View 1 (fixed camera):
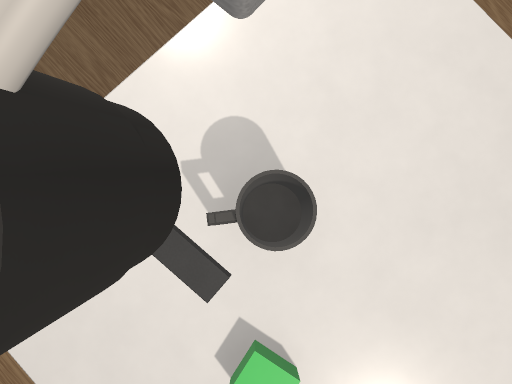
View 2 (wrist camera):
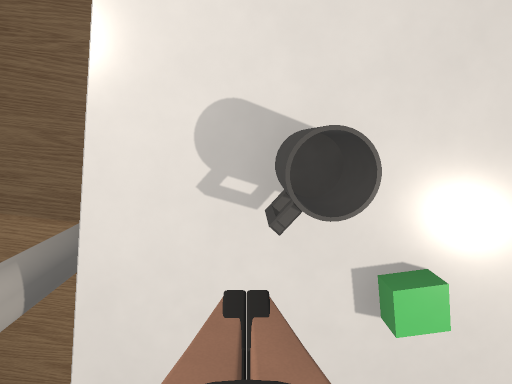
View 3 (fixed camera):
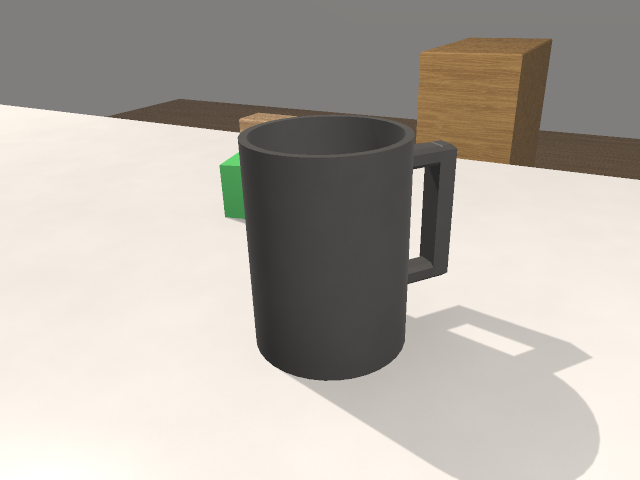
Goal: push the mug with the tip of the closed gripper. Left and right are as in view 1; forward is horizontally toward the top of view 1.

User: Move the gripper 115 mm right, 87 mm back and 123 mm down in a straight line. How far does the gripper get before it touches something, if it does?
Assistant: All the way
